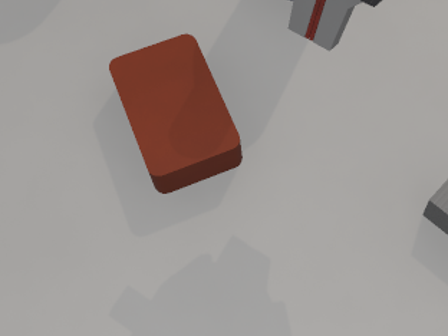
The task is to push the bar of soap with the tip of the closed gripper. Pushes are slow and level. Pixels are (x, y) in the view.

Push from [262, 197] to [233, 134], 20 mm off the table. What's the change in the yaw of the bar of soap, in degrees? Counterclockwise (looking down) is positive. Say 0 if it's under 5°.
15

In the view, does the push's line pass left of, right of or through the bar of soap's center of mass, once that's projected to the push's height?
Right of it

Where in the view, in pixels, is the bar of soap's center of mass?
[175, 112]
